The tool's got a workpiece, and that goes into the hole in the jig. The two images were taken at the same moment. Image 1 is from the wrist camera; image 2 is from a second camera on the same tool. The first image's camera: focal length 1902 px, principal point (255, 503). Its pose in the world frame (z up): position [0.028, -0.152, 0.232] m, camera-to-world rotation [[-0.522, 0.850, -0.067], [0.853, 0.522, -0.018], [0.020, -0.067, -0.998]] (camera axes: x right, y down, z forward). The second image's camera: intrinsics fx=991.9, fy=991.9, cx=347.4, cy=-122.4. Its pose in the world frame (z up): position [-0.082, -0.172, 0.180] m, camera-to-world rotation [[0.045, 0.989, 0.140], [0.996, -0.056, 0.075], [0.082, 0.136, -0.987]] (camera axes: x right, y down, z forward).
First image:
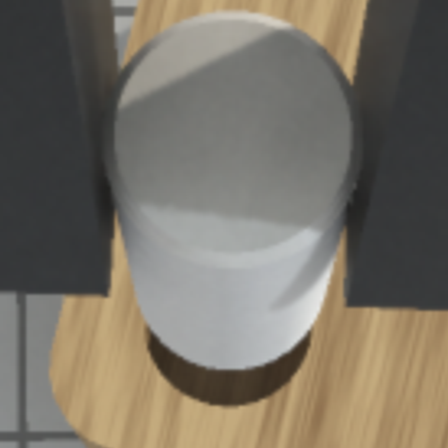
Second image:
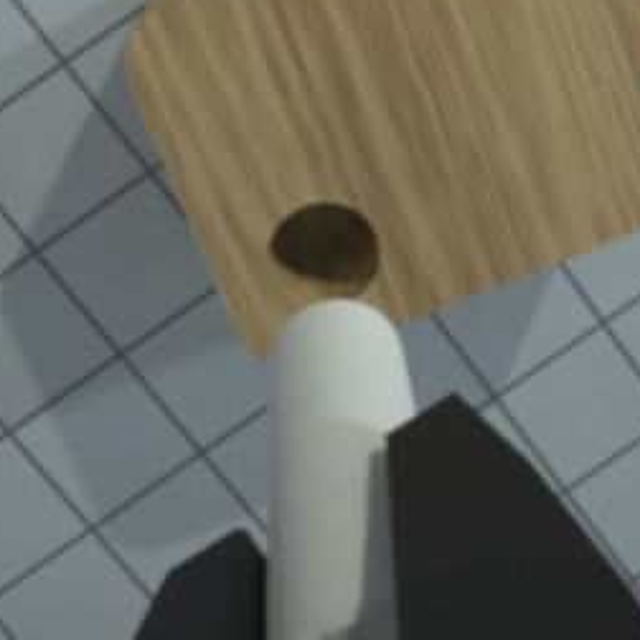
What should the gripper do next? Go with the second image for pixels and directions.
It's lined up and straight, so push it straight in.
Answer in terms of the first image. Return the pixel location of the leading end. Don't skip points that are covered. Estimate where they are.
(230, 276)
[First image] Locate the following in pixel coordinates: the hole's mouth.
(228, 322)
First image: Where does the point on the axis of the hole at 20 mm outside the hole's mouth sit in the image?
(229, 288)
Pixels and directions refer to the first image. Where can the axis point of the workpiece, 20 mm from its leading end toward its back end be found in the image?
(231, 228)
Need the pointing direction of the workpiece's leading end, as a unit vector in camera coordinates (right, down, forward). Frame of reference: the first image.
[-0.02, 0.08, 1.00]
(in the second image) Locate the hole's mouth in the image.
(324, 256)
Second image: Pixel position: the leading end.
(335, 358)
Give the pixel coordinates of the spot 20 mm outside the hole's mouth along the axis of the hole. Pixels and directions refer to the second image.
(332, 330)
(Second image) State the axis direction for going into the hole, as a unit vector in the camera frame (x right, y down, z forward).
[-0.08, -0.14, 0.99]
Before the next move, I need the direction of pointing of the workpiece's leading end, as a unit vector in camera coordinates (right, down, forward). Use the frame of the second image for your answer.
[-0.07, -0.13, 0.99]
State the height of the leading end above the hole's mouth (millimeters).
26.4
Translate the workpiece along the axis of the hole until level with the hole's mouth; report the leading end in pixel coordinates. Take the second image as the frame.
(324, 256)
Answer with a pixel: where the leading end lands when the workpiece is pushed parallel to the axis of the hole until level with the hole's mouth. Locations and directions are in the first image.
(228, 322)
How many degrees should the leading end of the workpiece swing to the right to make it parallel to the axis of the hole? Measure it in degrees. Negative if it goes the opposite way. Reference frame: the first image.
0
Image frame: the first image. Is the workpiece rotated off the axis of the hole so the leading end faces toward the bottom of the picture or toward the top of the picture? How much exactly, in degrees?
1° down
